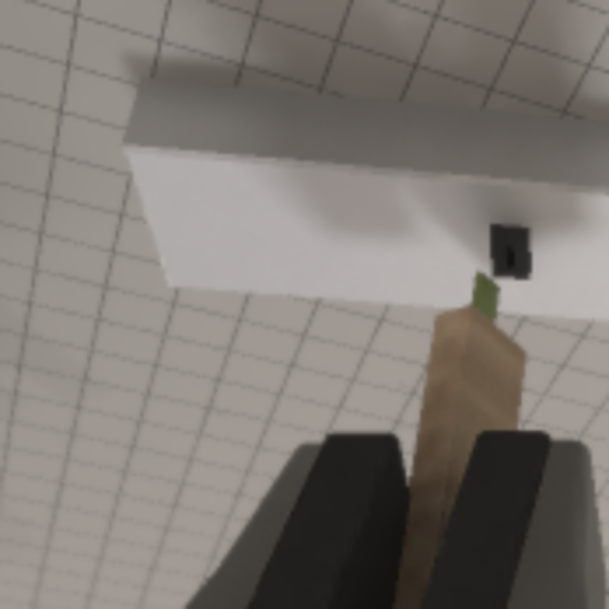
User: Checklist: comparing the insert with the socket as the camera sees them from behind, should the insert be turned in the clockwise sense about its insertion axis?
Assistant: Yes
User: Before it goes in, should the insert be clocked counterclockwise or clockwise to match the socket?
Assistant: clockwise
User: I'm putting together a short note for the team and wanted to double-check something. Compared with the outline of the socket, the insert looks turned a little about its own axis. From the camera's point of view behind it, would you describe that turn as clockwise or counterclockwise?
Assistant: Counterclockwise
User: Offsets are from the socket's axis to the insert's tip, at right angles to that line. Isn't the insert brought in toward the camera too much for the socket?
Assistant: No
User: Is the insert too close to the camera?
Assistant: No.
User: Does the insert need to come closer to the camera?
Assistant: Yes.
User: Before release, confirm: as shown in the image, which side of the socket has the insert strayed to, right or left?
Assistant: Left
